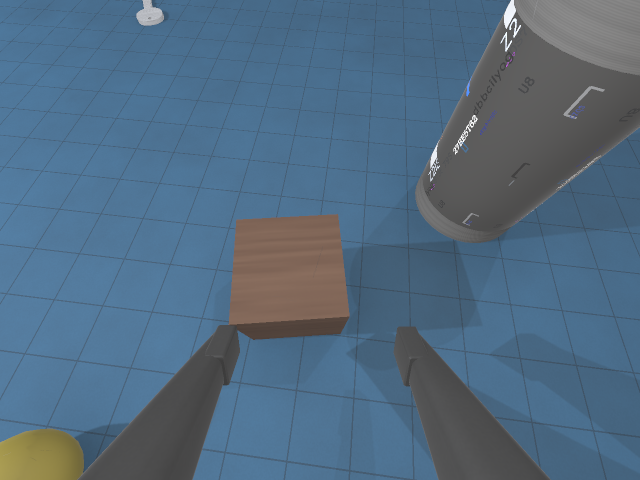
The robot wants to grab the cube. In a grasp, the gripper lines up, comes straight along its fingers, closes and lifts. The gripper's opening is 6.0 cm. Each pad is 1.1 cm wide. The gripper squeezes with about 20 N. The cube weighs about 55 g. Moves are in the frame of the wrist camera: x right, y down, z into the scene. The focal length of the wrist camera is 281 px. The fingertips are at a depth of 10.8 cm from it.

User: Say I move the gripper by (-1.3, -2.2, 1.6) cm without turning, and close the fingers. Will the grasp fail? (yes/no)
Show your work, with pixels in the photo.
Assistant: Open fingertips: (220, 276) and (356, 277)
Their height above the table: 3.4 cm
Way in: clear.
The fingers overlap it by 2.4 cm from their tips.
Width at the pads: 4.5 cm
Once gripped, the pads press on it head-on.
Weight: about 55 g
Center of mass: (292, 281)
The pads can hold that.
Answer: no

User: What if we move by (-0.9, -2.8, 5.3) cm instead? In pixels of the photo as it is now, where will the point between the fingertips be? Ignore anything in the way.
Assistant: (302, 258)

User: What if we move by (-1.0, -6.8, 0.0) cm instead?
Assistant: (291, 161)

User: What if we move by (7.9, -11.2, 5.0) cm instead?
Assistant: (458, 109)

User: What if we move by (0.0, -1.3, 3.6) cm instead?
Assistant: (317, 288)
